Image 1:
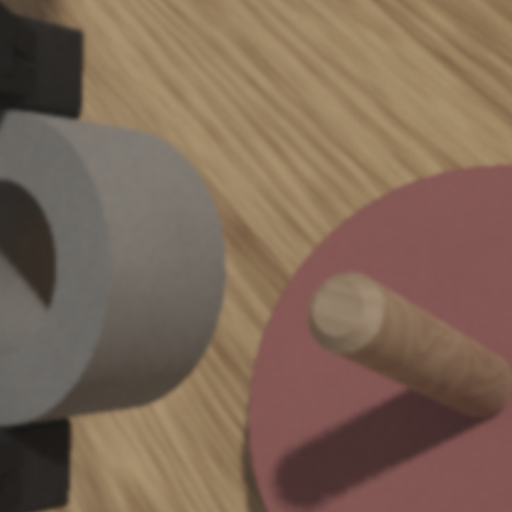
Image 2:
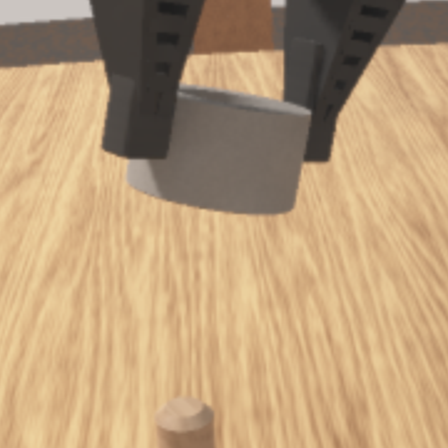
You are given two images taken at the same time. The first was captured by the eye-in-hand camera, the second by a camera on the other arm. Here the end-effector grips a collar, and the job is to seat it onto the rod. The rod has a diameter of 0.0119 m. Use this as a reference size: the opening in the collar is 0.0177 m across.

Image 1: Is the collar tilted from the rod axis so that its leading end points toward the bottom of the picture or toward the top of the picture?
Up
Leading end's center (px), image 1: [114, 268]
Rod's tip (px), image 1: [338, 308]
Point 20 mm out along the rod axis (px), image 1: [263, 269]
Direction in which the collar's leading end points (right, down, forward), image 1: [0.69, 0.02, 0.73]
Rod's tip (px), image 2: [183, 406]
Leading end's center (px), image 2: [210, 193]
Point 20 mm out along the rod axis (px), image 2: [177, 317]
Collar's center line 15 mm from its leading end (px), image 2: [223, 112]
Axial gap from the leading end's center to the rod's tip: 0.0439 m
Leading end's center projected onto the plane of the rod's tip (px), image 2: [221, 399]
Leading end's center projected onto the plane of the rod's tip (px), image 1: [309, 355]
